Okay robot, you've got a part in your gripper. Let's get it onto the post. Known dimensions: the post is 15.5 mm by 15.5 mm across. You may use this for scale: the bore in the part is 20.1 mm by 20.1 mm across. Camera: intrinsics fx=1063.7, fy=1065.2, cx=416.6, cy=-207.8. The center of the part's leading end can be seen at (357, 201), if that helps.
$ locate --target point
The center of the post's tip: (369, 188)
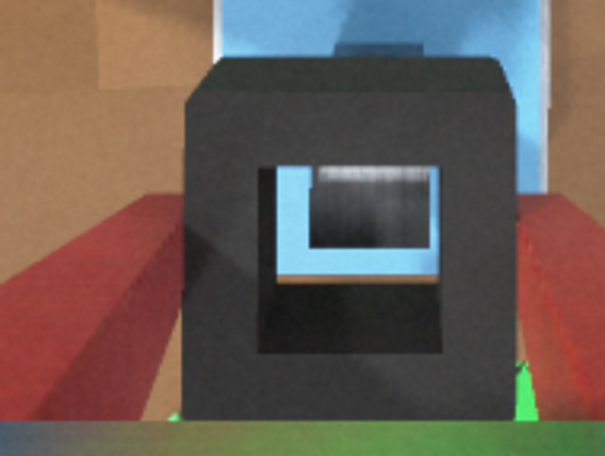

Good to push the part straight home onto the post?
Yes. It's lined up and straight, so push it straight on.
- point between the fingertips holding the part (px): (355, 218)
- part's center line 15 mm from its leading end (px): (351, 250)
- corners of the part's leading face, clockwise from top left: (213, 54), (502, 55), (501, 348), (210, 347)
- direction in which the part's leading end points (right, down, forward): [-0.01, 0.02, 1.00]
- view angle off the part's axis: 19.9°
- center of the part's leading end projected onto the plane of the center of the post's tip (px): (358, 188)
